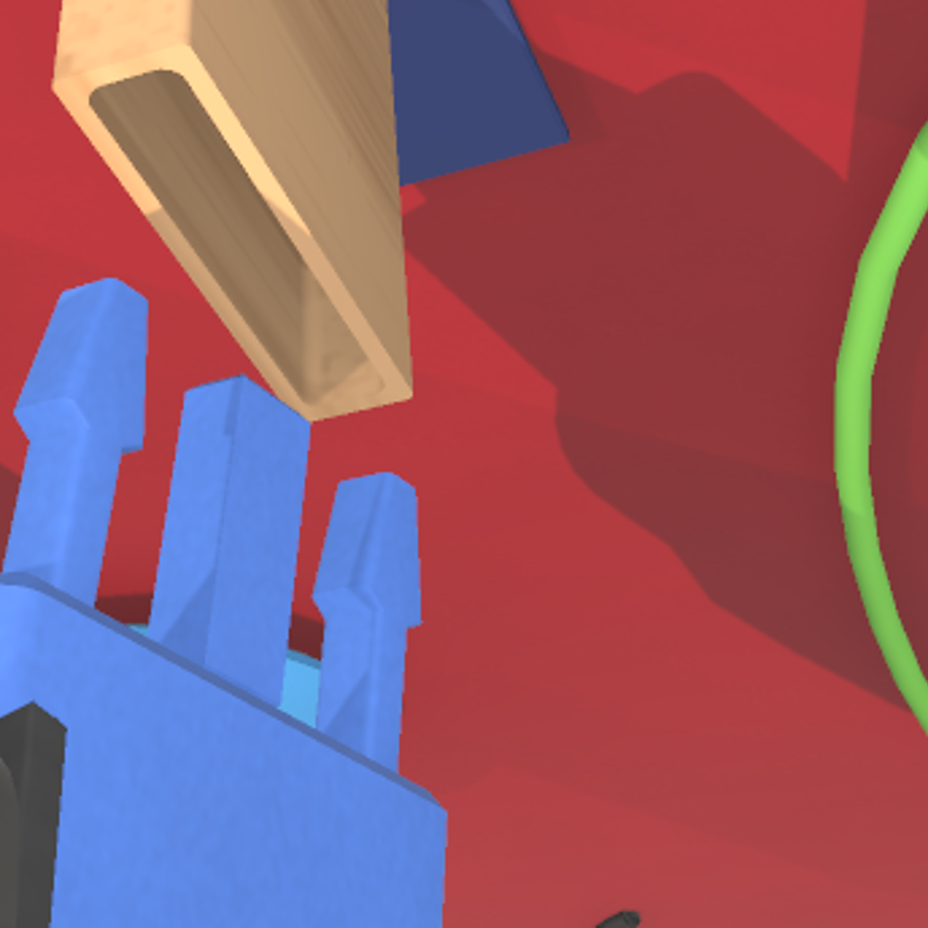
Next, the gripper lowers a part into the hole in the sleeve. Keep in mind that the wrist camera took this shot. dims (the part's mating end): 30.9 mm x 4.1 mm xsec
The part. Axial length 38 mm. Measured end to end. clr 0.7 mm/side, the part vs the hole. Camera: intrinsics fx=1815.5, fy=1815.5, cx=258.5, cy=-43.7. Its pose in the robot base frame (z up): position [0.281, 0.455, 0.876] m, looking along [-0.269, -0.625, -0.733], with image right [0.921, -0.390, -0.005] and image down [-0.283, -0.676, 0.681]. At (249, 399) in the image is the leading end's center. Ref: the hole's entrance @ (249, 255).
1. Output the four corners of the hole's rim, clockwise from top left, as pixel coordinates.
(79, 91), (175, 63), (390, 391), (308, 410)

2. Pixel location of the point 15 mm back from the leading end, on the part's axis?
(214, 670)

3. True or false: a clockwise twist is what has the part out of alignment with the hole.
False

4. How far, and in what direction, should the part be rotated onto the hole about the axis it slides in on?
15 degrees clockwise

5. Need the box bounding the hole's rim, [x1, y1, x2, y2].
[79, 63, 390, 410]

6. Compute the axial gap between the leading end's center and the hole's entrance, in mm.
8

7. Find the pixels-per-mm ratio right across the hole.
17.3

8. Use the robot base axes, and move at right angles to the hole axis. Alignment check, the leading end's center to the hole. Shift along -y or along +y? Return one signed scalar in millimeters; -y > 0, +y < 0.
-3

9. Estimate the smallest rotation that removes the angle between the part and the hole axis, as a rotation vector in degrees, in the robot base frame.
[-4, 9, 0]

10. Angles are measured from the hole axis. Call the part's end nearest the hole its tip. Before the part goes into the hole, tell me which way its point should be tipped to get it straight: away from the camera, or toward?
Away

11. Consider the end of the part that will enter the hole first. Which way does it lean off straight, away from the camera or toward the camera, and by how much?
Toward the camera, 7°

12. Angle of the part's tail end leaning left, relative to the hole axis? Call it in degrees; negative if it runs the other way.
6

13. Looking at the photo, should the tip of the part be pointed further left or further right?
It should be pointed further left.

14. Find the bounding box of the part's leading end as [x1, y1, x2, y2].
[55, 275, 419, 503]

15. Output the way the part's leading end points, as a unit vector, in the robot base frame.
[0.15, 0.07, -0.99]

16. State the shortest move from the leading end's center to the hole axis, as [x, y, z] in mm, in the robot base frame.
[1.2, 3.0, 0.0]

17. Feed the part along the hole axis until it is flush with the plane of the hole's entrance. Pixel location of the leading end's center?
(250, 288)

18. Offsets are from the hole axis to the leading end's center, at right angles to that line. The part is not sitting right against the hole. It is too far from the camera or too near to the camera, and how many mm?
Too far from the camera, by 3 mm.

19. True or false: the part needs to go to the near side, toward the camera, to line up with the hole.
True

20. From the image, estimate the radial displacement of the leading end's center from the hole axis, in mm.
3
